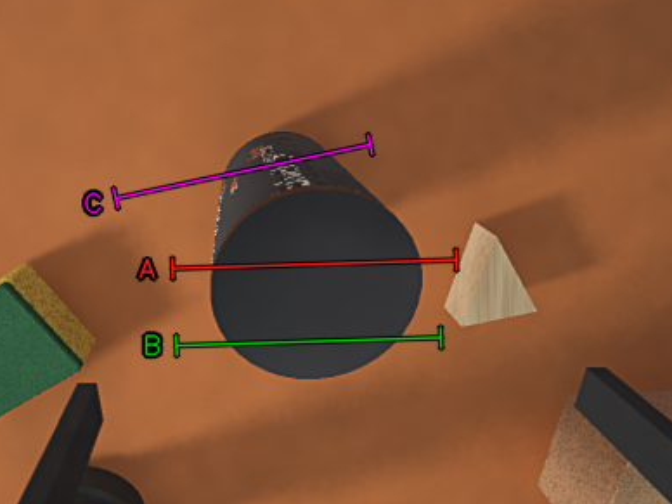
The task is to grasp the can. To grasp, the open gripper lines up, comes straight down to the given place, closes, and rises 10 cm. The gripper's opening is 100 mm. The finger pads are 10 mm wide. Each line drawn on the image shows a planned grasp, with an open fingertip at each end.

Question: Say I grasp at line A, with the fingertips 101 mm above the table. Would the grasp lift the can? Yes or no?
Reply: Yes
